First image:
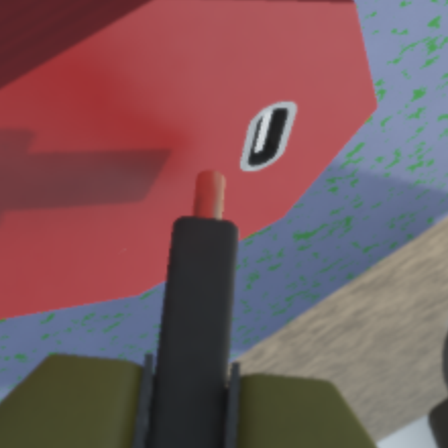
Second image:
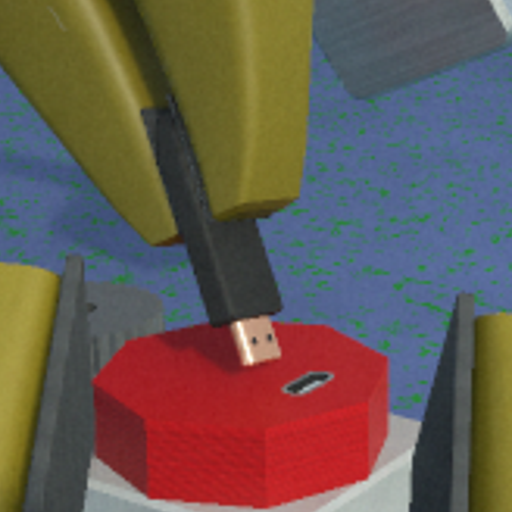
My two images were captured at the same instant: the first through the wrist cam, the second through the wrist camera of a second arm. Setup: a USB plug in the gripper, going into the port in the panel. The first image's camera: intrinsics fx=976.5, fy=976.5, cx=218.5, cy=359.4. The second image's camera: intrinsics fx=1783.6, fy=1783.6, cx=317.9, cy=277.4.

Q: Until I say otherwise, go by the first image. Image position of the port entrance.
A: x=267, y=137

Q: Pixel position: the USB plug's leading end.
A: x=208, y=199

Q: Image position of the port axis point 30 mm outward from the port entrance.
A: x=425, y=439

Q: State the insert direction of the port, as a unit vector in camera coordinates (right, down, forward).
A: [-0.41, -0.87, 0.28]

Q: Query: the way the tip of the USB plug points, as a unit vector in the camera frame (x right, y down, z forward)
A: [0.07, -0.85, 0.52]

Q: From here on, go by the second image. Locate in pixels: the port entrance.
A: x=307, y=382

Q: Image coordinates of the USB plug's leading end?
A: x=262, y=362

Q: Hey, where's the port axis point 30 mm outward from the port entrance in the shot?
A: x=305, y=192

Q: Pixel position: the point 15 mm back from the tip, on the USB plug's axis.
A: x=232, y=269

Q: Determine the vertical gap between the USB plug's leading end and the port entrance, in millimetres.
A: 2.7 mm

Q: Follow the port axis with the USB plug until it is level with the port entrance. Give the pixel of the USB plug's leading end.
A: x=262, y=379

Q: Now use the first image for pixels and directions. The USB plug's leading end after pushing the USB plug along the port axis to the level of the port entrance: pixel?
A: x=196, y=175

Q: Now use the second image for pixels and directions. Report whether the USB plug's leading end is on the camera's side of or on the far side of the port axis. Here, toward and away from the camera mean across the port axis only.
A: far side

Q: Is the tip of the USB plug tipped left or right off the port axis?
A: right

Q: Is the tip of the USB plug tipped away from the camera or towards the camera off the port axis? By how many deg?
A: towards, 26.3°

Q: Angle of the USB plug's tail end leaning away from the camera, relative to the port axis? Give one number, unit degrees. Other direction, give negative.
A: 26.3

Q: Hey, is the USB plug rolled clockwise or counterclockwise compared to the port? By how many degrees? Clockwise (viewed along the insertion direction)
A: 0.0°

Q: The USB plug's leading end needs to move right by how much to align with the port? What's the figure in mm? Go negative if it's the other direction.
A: 6.8

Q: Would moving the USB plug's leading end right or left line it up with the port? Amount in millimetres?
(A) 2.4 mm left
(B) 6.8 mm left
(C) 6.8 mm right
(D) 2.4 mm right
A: C

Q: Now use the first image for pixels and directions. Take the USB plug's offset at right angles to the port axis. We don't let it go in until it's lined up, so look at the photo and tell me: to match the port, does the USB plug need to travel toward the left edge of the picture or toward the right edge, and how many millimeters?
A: Toward the right edge, 7.1 mm

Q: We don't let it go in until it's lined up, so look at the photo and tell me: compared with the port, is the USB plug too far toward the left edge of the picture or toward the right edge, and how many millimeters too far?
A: Toward the left edge, 7.1 mm
